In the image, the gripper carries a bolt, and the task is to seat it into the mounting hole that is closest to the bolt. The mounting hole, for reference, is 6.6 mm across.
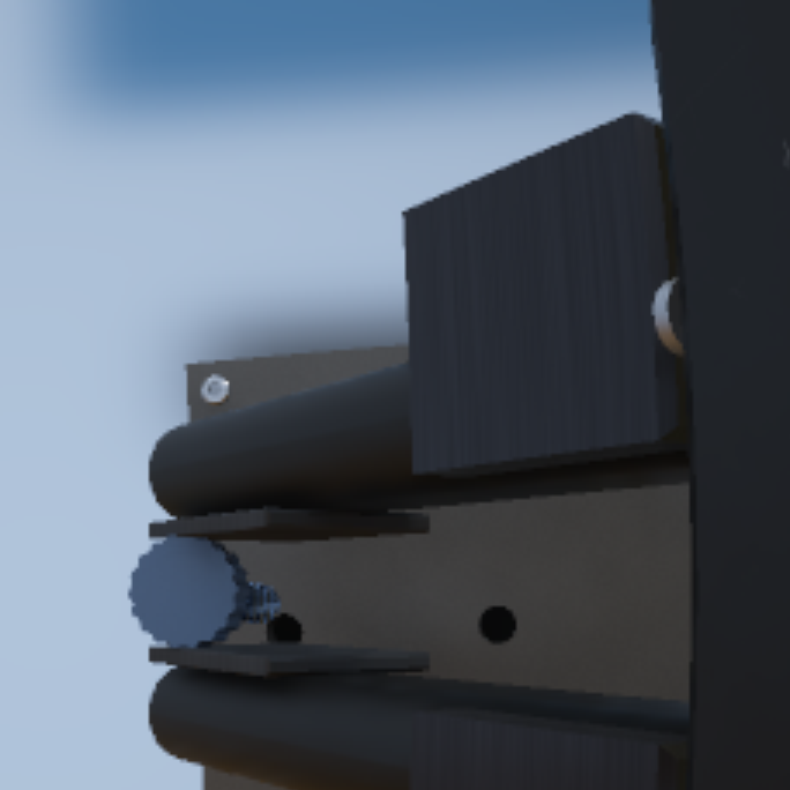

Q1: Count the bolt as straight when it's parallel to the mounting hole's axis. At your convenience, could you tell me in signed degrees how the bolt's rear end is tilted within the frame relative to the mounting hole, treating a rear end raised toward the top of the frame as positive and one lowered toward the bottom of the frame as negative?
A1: +3°
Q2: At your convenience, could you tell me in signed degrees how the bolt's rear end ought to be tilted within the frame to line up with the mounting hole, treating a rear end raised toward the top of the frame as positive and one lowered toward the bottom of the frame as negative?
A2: -3°
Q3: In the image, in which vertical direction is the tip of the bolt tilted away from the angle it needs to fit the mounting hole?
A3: Down
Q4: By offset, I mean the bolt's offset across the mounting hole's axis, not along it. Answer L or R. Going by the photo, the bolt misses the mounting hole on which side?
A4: R
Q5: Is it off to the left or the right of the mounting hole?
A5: right
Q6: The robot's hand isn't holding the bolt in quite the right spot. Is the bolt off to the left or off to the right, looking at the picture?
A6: It's off to the right.
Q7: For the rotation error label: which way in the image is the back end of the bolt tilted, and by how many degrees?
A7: Left, 4°
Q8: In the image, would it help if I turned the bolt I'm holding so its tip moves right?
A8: No
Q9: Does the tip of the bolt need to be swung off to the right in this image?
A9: No.
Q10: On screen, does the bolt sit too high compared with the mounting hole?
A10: Yes
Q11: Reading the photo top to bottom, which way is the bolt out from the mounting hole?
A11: Toward the top
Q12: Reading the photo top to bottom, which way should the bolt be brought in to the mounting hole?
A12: Toward the bottom
